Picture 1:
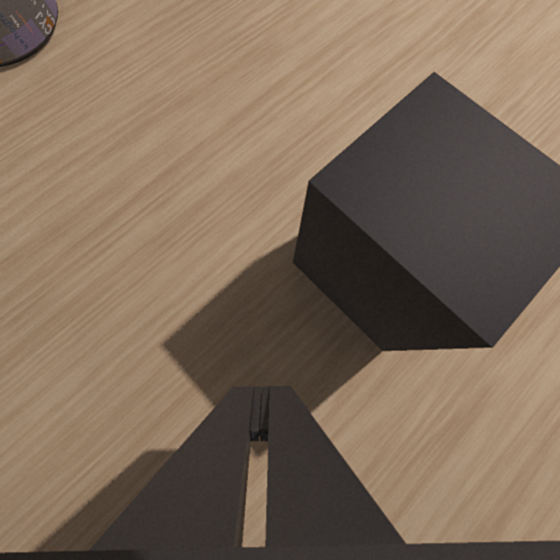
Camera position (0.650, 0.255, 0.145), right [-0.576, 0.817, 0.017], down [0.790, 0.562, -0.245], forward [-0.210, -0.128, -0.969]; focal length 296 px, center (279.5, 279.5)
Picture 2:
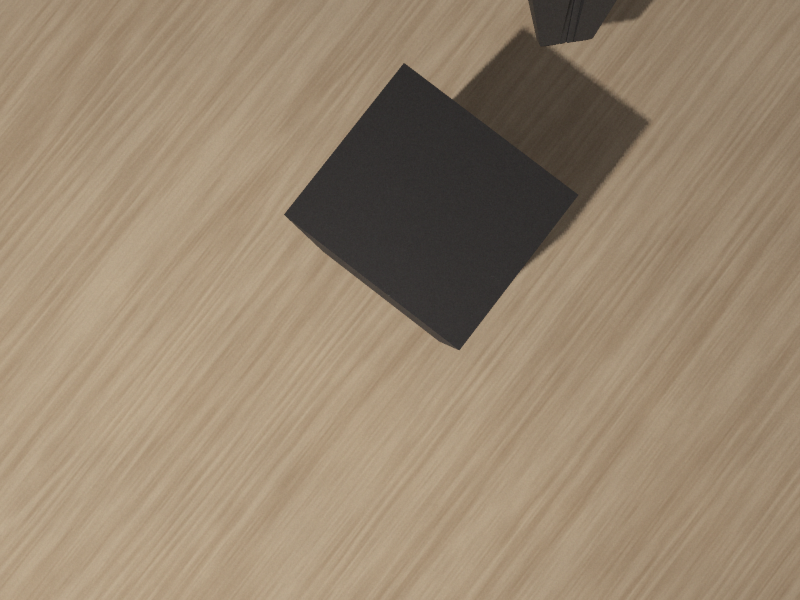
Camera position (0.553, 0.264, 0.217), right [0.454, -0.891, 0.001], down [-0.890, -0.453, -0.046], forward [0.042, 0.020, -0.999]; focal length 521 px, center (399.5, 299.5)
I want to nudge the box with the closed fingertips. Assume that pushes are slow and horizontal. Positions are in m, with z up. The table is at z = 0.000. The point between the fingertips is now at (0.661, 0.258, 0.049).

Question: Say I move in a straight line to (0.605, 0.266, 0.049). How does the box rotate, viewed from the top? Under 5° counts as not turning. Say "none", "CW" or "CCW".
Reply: none

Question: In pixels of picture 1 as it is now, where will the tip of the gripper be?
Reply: (378, 261)

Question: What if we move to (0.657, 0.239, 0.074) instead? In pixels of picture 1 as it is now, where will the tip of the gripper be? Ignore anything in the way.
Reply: (202, 337)

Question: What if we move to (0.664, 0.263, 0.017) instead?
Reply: (271, 396)
